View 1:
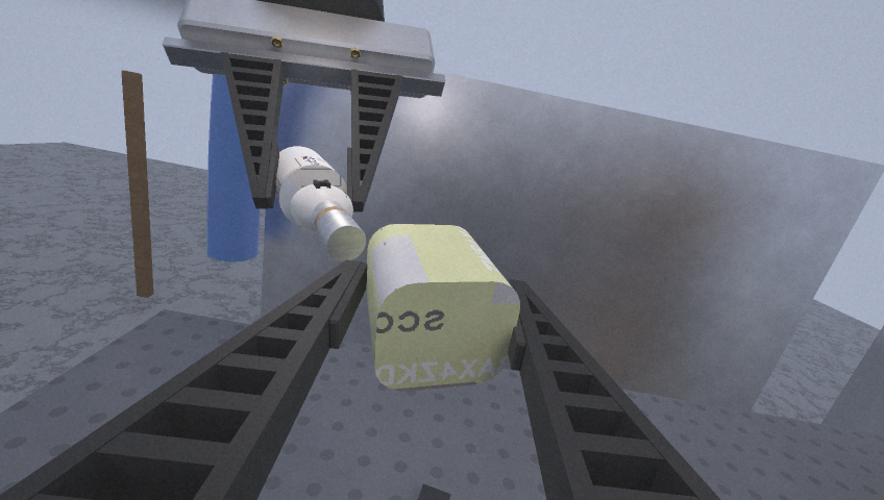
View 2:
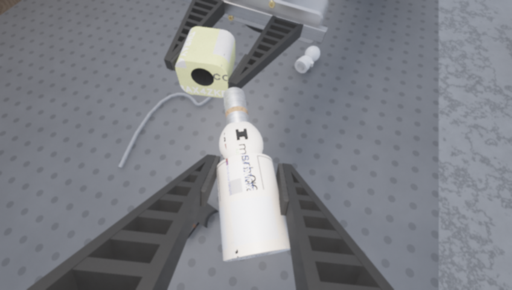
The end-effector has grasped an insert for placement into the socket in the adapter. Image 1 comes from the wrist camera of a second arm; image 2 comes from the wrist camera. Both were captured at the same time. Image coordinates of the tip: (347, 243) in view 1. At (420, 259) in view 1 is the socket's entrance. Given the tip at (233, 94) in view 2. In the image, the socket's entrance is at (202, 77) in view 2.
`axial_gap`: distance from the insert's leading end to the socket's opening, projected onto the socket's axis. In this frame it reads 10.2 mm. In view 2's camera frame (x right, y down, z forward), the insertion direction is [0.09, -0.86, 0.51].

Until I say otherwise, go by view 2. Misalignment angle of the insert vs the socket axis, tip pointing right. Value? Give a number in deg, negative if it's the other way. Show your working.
Tip at (233, 94)
50 mm back along its center line: (246, 178)
If it were straight, that would be at (217, 179)
The difference has a component of 27.3 px right
At about 2.26 px/mm, that's 27.3 / 2.26 = 12.1 mm
Its rear end leans asin(12.1 / 50) = 14° that way, so its tip points left
Answer: -14
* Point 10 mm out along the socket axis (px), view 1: (414, 245)
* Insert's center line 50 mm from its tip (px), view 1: (312, 193)
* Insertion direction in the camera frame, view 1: [0.24, 0.41, -0.88]
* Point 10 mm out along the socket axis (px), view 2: (198, 90)
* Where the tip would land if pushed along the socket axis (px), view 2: (236, 81)
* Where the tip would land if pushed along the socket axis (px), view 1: (347, 259)
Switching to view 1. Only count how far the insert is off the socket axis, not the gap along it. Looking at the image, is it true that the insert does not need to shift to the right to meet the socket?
No
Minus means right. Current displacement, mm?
19.0 mm
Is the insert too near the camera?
Yes
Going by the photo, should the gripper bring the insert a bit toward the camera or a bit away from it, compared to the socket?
A bit away from the camera, 5.0 mm.
